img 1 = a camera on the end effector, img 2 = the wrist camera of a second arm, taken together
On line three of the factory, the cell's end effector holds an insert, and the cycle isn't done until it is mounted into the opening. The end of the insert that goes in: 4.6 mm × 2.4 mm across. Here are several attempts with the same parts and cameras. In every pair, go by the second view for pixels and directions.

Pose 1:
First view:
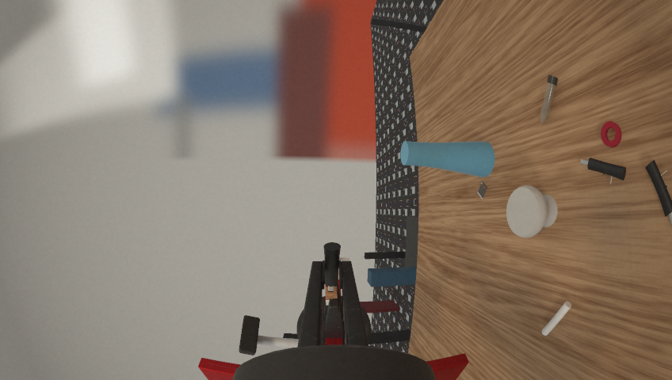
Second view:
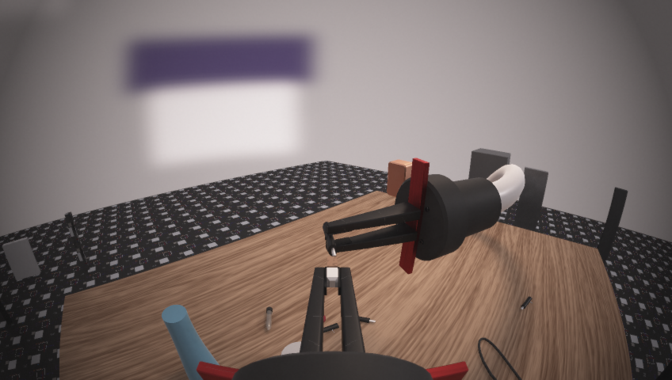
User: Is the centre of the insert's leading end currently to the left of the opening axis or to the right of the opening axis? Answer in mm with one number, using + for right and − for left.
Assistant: 2
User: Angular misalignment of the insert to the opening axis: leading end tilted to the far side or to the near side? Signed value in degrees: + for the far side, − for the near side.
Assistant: -2
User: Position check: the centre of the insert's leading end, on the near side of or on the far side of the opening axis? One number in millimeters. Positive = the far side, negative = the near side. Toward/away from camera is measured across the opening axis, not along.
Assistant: 0
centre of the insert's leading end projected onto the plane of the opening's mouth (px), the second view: x=334, y=261

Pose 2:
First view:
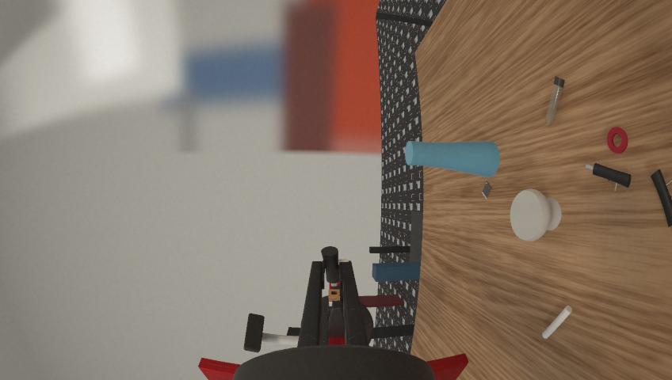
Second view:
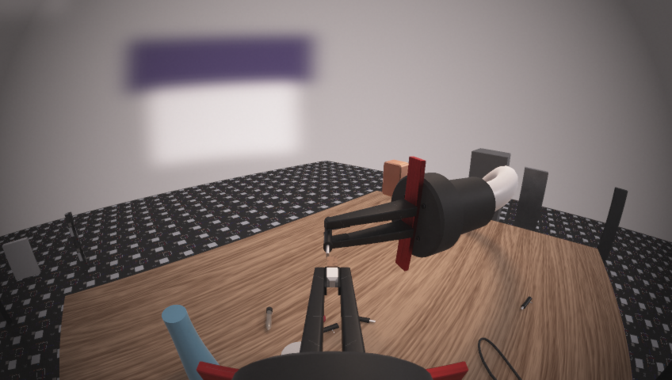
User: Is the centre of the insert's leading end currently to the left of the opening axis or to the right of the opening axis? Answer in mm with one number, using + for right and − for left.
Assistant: -3
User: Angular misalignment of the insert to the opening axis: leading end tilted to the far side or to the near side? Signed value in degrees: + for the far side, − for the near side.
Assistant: 3
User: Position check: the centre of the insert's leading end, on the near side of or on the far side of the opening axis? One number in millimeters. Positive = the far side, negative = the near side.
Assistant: 0
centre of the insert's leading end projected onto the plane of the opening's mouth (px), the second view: x=327, y=261

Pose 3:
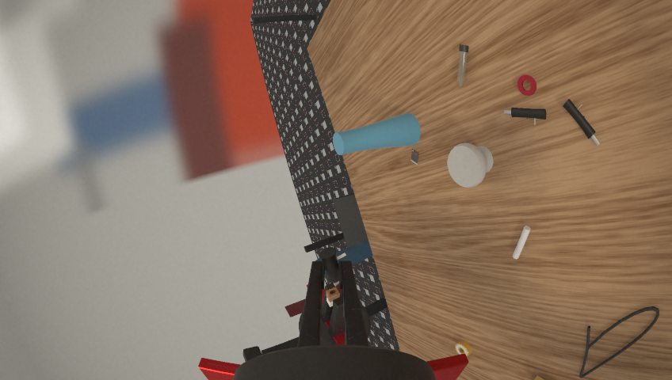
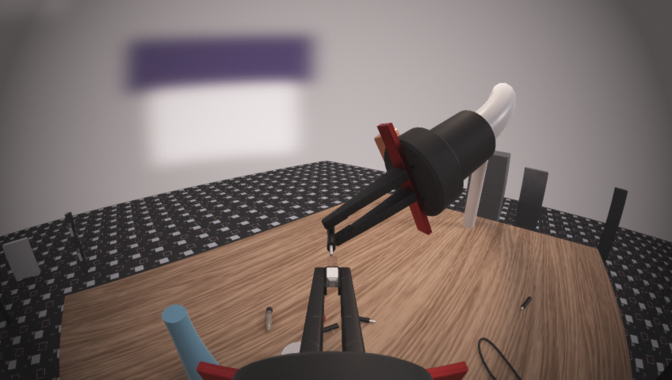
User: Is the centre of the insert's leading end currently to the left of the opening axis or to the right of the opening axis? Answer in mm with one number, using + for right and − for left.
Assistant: -1
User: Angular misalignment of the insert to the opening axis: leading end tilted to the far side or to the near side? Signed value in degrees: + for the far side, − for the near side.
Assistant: 7
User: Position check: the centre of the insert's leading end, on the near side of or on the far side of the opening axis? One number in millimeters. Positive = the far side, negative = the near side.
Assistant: 4
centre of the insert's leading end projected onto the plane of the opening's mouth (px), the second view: x=331, y=265

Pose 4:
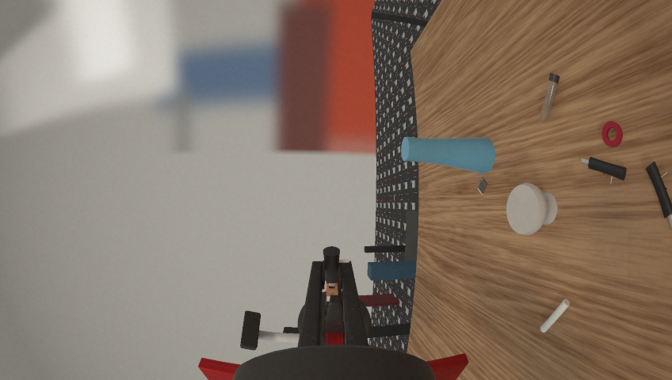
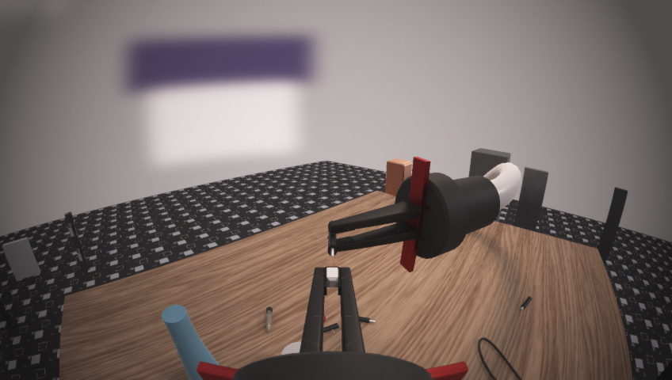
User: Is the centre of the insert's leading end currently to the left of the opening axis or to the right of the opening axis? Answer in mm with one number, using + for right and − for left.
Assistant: 0
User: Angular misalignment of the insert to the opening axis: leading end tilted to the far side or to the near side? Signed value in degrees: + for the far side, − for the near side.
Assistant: 0
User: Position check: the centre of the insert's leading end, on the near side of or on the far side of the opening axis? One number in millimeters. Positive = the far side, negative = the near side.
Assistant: 0
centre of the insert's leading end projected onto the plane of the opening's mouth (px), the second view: x=332, y=261

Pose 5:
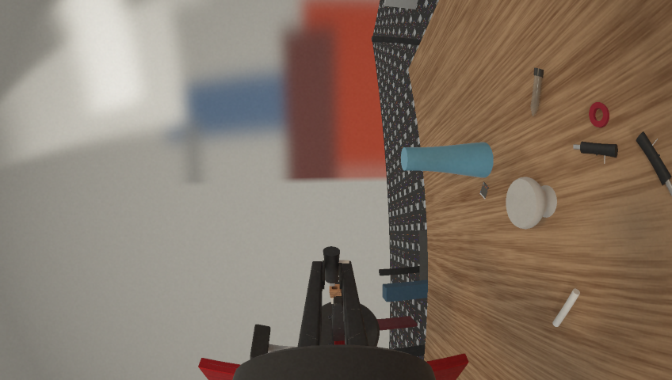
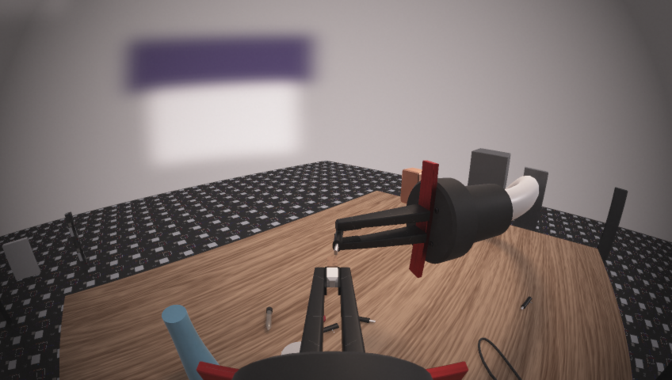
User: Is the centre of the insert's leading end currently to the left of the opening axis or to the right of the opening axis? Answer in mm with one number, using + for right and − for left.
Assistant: 2
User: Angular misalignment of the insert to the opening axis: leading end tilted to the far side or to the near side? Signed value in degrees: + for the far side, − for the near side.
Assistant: -4
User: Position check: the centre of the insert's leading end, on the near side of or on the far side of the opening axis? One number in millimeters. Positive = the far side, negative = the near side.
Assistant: -2
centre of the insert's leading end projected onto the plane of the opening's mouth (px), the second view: x=335, y=259

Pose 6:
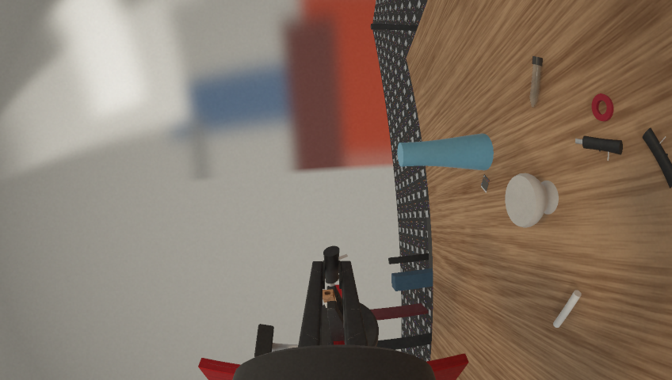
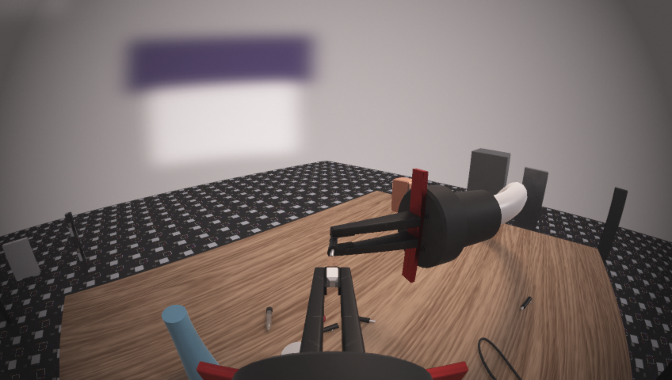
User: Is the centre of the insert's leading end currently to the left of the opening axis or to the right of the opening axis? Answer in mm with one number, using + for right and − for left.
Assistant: -1
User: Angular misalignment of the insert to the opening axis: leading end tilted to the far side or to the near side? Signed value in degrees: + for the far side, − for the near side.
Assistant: -7
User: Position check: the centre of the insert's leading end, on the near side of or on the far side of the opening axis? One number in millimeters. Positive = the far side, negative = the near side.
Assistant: 5
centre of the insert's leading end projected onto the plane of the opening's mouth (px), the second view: x=331, y=267
